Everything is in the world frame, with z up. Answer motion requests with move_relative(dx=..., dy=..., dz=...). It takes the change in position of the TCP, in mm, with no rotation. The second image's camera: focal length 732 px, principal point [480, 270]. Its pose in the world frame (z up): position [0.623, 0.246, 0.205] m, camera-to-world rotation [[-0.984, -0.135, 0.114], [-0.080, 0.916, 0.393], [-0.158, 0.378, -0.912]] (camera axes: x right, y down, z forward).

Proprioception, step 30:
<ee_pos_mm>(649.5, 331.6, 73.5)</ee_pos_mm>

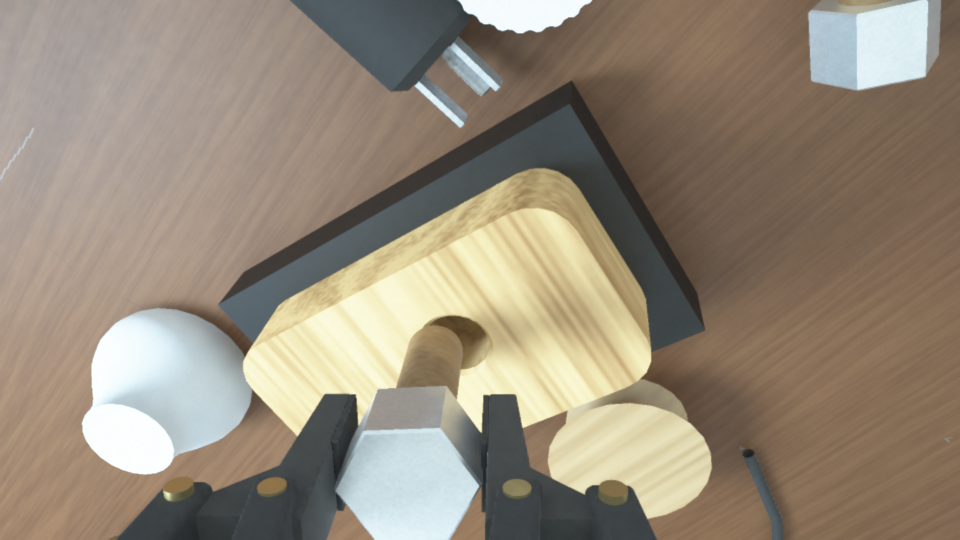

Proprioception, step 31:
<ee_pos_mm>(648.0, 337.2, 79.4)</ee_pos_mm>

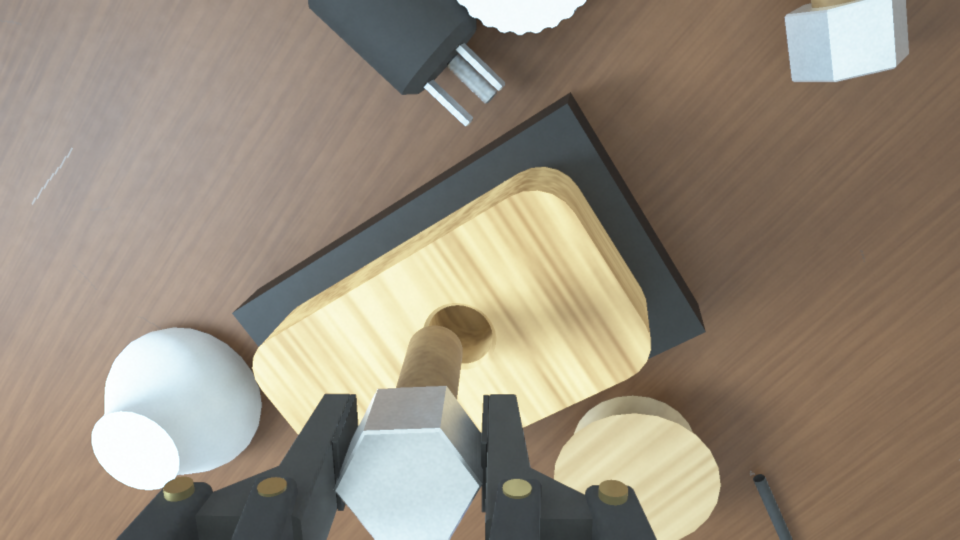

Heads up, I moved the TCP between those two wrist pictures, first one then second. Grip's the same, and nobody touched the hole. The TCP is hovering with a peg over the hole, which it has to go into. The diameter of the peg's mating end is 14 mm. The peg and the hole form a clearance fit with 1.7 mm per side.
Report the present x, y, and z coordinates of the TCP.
(648.0, 337.2, 79.4)
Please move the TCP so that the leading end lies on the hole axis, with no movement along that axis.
move_relative(dx=-4.9, dy=-0.4, dz=0.0)
